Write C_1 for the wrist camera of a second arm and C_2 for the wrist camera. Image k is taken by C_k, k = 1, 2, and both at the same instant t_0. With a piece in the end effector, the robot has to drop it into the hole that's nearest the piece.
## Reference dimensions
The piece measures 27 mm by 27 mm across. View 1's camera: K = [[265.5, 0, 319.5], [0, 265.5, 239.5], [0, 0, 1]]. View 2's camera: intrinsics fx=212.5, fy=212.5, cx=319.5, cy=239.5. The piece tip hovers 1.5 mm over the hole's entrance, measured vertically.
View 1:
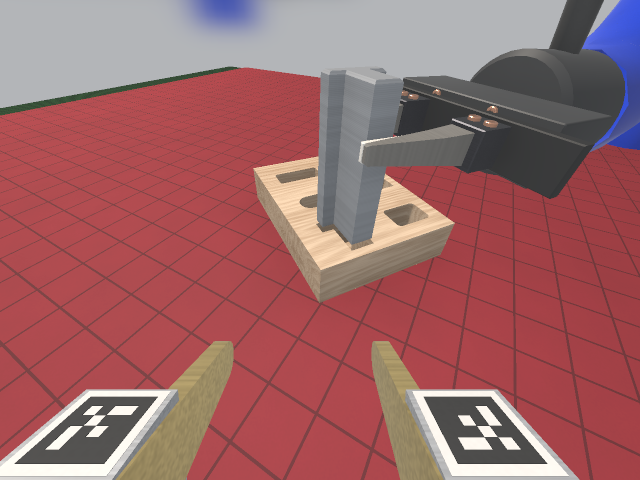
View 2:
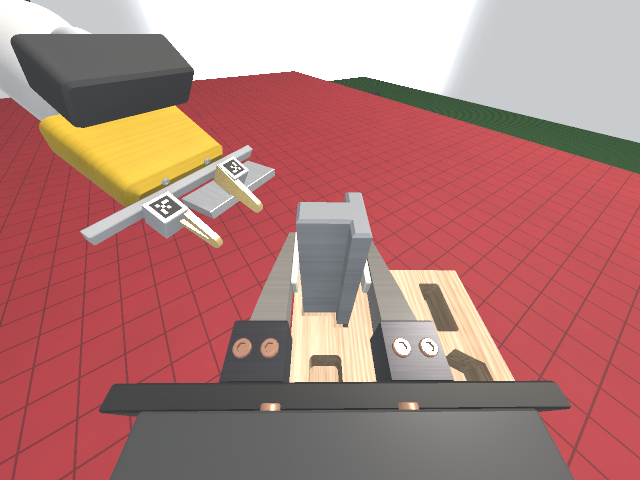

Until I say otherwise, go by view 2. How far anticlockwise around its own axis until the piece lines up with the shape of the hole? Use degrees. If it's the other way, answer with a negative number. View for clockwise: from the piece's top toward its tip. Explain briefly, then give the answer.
Across its tip, its midline runs from (306, 303) to (344, 303)
Matched to the hole, that would run from (306, 303) to (344, 303)
So it's rolled about 0°
Answer: 0
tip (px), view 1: (348, 228)
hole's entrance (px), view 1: (349, 231)
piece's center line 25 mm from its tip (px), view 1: (353, 190)
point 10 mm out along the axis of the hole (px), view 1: (351, 217)
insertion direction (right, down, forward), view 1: [-0.03, 0.75, 0.66]
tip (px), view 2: (325, 303)
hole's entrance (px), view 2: (324, 305)
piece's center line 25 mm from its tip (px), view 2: (326, 282)
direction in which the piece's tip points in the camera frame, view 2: [-0.02, 0.69, 0.72]
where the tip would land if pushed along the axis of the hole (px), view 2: (325, 304)
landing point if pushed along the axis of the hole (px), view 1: (348, 230)
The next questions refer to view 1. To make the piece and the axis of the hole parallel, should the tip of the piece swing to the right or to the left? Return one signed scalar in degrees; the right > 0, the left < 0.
0
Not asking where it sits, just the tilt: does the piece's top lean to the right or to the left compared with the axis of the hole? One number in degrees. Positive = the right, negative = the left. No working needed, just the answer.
0
